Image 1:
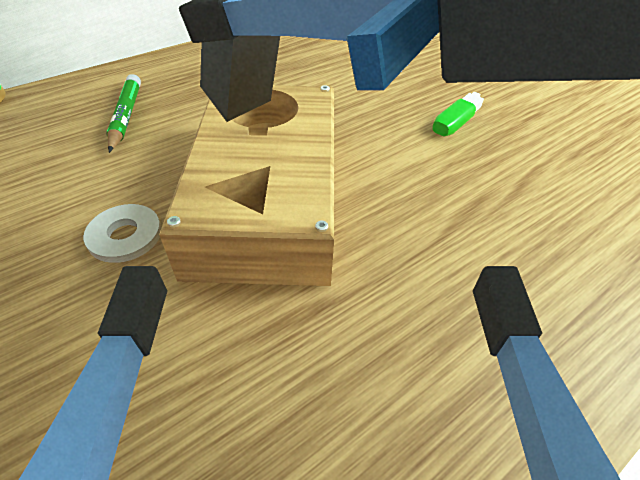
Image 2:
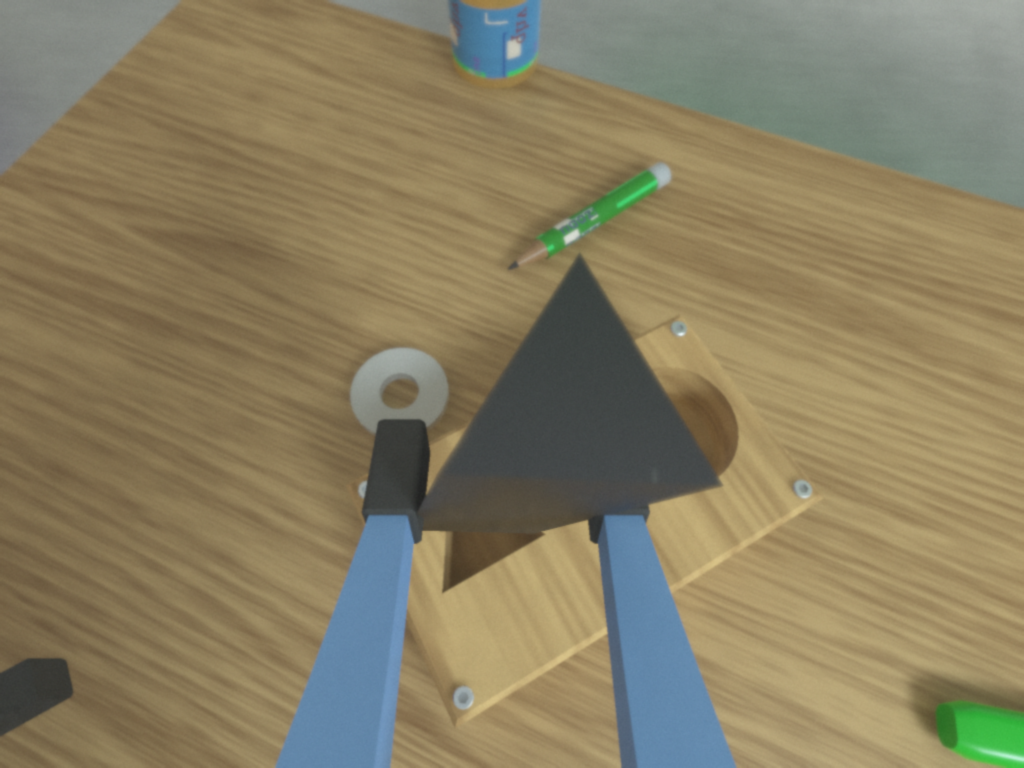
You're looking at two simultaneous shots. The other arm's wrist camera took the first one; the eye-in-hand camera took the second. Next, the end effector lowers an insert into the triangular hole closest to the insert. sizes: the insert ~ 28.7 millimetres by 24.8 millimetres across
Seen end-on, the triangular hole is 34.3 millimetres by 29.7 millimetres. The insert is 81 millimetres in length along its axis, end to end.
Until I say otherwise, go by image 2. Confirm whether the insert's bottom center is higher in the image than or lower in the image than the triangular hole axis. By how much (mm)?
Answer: higher, 0.9 mm

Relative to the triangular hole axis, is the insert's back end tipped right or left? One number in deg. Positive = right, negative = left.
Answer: 10.9

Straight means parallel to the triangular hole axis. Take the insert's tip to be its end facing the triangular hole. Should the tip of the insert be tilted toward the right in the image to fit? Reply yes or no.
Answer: yes

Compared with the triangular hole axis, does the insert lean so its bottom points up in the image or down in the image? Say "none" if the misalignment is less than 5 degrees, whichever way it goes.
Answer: up

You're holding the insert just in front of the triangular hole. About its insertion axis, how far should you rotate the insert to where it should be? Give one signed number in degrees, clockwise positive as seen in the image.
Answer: -28.9°
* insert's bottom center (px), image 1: (233, 102)
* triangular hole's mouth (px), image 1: (245, 188)
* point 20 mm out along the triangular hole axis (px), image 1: (240, 153)
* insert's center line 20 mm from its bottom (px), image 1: (237, 51)
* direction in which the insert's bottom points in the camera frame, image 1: [-0.21, 0.72, 0.65]
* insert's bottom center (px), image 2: (473, 494)
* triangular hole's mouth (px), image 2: (479, 533)
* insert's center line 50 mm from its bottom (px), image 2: (519, 454)
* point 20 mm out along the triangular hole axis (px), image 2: (475, 519)
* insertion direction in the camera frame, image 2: [0.00, 0.41, 0.91]
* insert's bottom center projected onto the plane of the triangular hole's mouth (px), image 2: (481, 530)
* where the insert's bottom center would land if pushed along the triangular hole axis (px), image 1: (245, 186)
